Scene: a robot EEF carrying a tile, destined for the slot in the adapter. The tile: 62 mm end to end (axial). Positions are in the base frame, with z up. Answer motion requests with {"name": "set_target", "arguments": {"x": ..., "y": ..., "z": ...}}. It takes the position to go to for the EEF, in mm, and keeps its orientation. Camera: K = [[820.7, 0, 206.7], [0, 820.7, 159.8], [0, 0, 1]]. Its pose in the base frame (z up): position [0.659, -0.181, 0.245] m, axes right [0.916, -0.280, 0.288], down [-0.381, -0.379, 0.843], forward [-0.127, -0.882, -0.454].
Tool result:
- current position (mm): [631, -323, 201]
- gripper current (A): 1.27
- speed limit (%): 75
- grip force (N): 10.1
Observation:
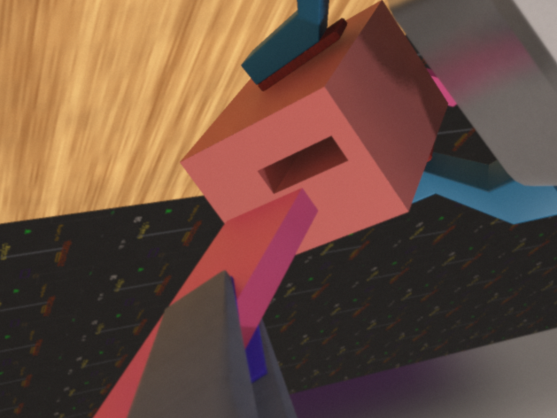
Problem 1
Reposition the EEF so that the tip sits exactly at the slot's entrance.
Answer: {"name": "set_target", "arguments": {"x": 640, "y": -336, "z": 187}}
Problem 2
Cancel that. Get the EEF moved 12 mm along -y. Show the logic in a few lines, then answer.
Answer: Now at [631, -323, 201]
Move by [0, -12, 0]
x: 631 + 0 = 631
y: -323 - 12 = -335
z: 201 + 0 = 201
So: {"name": "set_target", "arguments": {"x": 631, "y": -335, "z": 201}}
